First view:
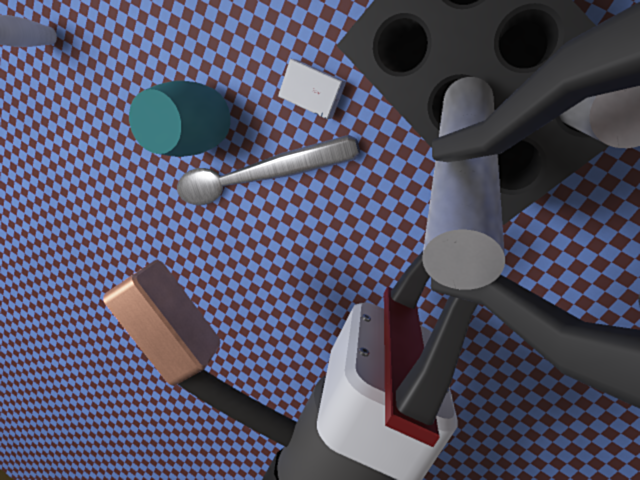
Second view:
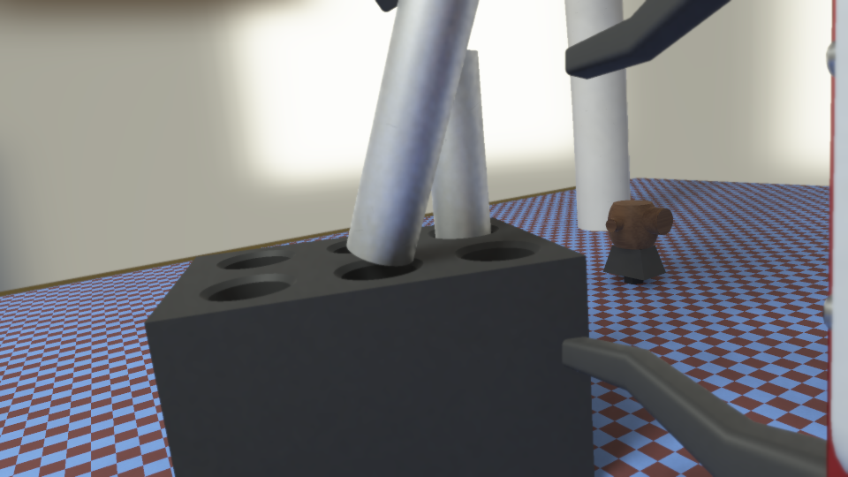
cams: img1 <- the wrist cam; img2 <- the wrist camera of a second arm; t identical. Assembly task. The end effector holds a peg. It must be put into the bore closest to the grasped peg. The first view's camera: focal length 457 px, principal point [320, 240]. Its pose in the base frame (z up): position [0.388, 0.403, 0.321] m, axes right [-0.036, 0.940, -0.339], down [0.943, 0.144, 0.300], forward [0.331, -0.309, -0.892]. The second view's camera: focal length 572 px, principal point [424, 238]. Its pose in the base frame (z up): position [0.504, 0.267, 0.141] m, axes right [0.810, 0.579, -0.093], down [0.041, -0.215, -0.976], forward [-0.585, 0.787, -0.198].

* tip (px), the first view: [468, 100]
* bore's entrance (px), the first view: [457, 105]
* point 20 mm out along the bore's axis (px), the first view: [454, 107]
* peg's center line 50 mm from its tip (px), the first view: [466, 155]
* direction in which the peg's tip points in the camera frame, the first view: [0.26, -0.62, 0.75]
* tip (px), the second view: [380, 251]
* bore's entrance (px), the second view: [378, 267]
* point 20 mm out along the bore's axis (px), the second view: [370, 199]
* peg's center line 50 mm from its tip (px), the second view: [419, 83]
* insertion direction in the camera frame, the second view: [0.09, 0.98, 0.20]
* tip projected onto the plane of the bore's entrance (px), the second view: [381, 263]
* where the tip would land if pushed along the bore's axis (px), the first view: [468, 100]
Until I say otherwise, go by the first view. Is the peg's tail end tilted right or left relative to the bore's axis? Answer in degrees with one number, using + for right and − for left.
4
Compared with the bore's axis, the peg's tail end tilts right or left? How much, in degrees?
right, 4 deg
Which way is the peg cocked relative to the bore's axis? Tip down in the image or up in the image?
up
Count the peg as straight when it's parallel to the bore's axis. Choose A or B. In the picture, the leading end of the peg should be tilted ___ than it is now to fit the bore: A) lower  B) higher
A
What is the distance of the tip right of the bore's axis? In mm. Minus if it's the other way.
4.5
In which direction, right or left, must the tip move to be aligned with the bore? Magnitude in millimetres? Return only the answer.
left, 4.5 mm
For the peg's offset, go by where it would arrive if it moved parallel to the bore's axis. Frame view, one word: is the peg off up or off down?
up
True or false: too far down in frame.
False
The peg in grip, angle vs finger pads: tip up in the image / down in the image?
up
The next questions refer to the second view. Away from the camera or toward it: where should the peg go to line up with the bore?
Toward it
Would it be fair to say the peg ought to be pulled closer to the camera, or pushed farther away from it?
pulled
